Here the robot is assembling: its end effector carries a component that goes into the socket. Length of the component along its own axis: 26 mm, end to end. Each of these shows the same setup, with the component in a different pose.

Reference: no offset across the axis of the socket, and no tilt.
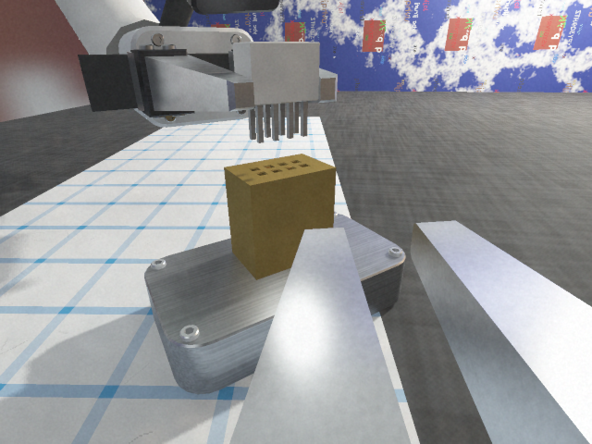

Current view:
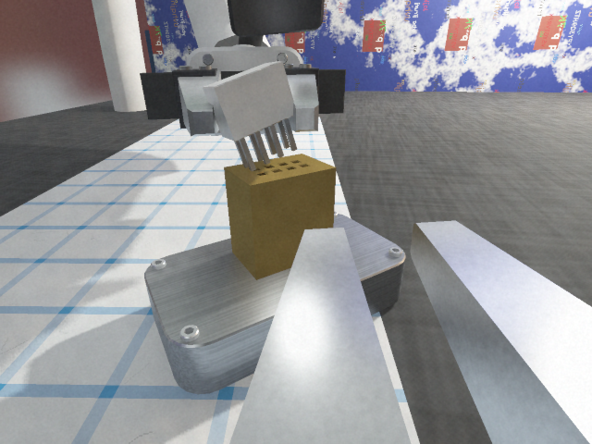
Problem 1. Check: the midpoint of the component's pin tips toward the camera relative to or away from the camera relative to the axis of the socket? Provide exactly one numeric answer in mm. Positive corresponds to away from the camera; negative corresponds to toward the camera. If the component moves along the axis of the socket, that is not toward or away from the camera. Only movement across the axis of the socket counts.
1.1
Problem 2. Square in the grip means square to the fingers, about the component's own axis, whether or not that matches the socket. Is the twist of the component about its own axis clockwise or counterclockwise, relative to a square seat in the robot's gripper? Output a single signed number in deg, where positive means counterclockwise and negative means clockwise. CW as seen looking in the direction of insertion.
21
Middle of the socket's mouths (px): [279, 167]

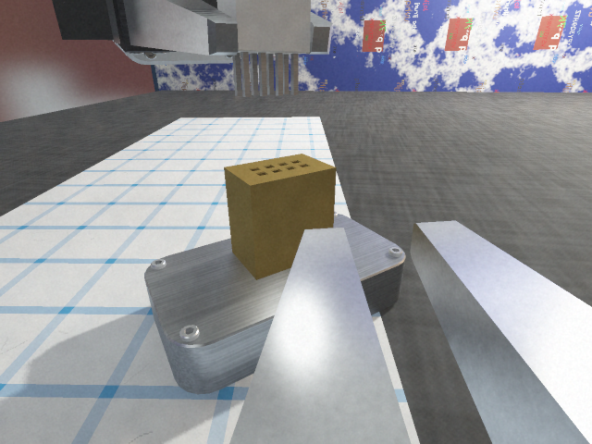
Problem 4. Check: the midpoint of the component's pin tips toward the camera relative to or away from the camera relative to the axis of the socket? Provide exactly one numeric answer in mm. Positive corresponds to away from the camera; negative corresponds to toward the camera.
-3.2
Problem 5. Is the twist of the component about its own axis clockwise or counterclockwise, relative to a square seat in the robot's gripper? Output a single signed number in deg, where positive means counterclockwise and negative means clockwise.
2
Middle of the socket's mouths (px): [279, 167]

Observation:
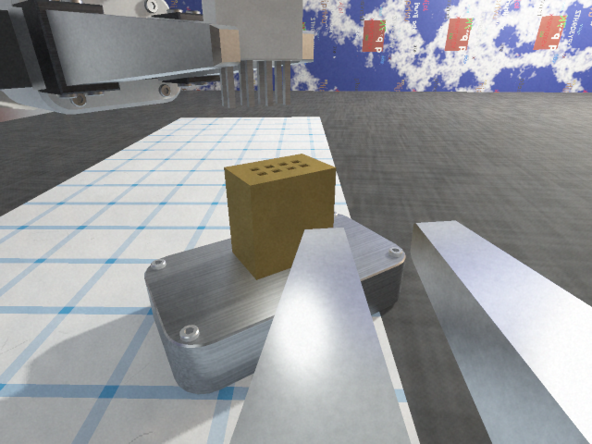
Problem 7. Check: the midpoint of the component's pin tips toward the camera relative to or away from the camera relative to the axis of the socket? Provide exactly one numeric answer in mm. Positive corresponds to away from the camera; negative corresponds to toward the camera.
-10.8
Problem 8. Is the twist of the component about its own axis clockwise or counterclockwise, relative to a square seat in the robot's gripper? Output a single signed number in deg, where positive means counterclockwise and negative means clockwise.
-25
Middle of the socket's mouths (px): [279, 167]

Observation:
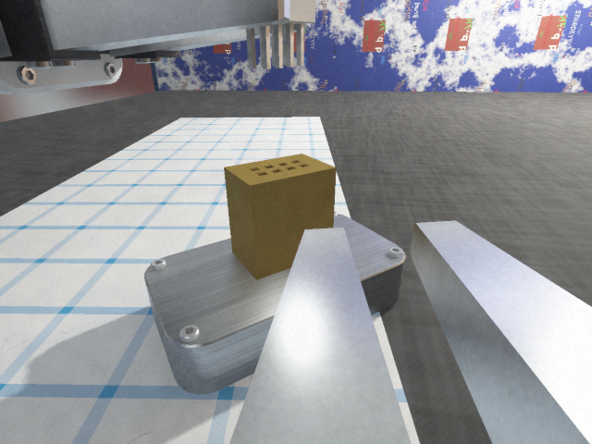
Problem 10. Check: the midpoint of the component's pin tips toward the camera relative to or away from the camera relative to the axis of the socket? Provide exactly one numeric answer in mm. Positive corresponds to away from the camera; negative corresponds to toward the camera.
-0.1
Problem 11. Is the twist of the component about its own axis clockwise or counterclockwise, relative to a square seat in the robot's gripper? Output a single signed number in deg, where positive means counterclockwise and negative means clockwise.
-24
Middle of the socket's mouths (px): [279, 167]
